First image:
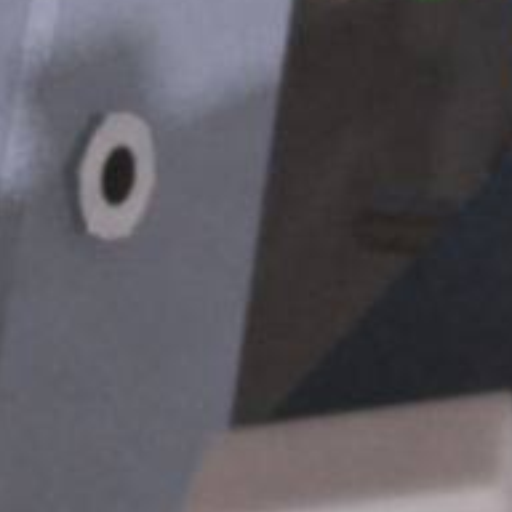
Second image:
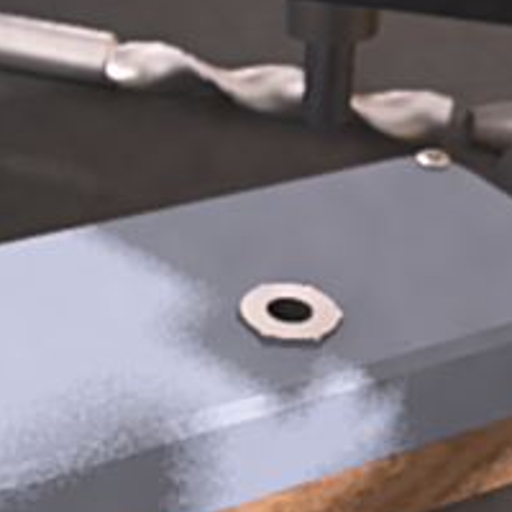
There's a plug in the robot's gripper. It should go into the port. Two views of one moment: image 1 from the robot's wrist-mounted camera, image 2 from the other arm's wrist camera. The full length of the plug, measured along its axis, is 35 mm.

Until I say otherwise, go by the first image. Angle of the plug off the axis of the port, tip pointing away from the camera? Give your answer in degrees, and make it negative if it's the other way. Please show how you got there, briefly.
If it were straight, the plug would be seen about 65° from end-on
It's seen about 68° from end-on
Its tail end leans 68 - 65 = 3° away from the camera, so its tip points towards the camera
So: -3
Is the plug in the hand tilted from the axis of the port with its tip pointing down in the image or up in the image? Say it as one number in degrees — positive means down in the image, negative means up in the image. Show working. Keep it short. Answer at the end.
Tip at [361, 222]
10 mm back along its center line: [465, 230]
If it were straight, that would be at [463, 233]
The difference has a component of 3.6 px up in the image
At about 11.31 px/mm, that's 3.6 / 11.31 = 0.3 mm
Its tail end leans asin(0.3 / 10) = 2° that way, so its tip points down in the image
So: 2
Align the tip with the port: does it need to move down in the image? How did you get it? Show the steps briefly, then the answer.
Tip at [361, 222], port at [118, 175]
Gap along the axis ≈ 25.7 mm
Pushed straight in, it lands at [111, 194]
Its miss has a component of 19.2 px down in the image
Scale that way ≈ 10.7 px/mm
Offset = 19.2 / 10.7 = 1.8 mm
So: No
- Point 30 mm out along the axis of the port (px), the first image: [409, 207]
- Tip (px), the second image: [326, 122]
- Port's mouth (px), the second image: [289, 310]
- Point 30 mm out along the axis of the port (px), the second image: [313, 87]
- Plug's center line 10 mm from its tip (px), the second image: [330, 38]
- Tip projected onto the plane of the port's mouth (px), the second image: [304, 309]
